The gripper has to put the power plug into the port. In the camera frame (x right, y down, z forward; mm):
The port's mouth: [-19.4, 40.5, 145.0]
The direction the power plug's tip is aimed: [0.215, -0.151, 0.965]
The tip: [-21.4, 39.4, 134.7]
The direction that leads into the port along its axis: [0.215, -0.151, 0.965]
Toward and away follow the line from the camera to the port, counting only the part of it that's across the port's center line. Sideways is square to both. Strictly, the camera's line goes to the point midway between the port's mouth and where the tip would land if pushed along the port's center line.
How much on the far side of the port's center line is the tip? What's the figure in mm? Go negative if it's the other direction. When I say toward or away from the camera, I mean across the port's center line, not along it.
-2.3

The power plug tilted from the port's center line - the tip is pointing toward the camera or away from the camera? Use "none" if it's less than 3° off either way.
none

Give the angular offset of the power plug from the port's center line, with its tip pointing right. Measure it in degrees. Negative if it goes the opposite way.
0
